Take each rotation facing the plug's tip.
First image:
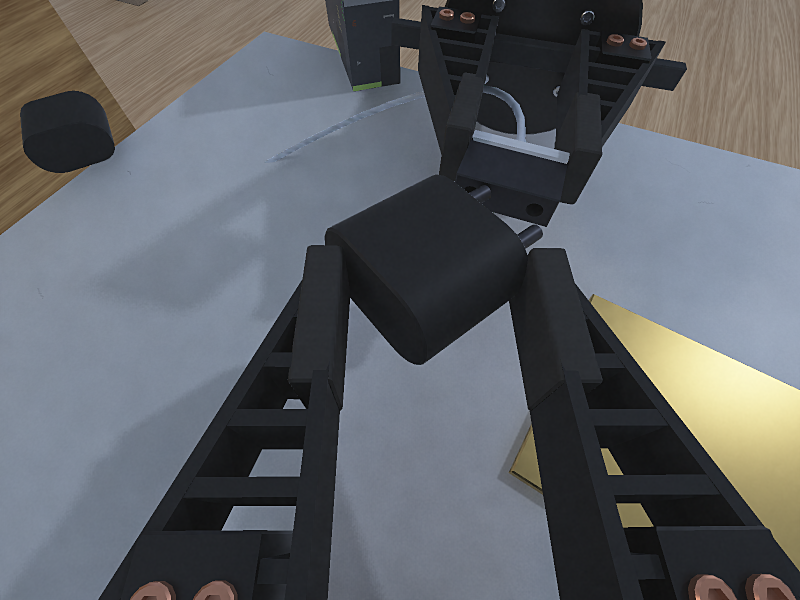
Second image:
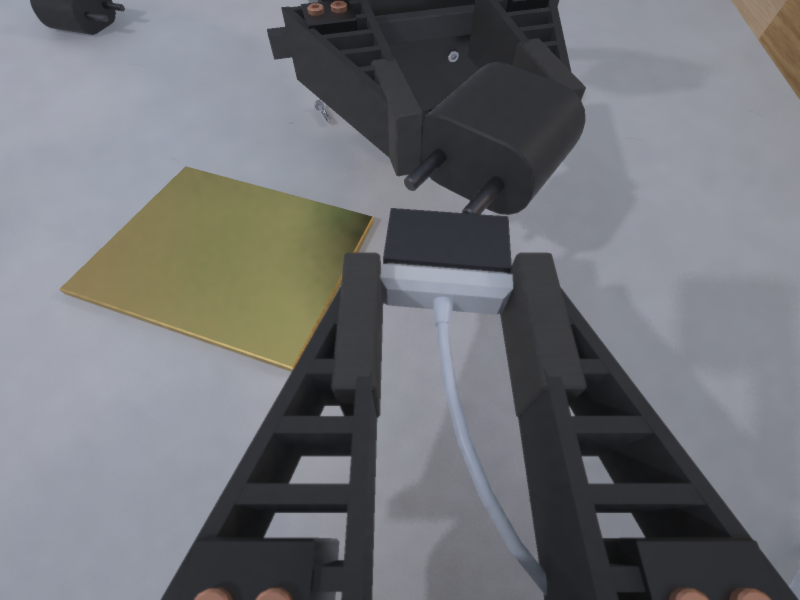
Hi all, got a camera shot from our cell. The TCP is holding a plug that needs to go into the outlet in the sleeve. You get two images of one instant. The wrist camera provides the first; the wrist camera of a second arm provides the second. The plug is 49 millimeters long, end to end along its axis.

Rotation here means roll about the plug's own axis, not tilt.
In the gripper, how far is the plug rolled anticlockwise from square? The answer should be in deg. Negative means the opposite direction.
2
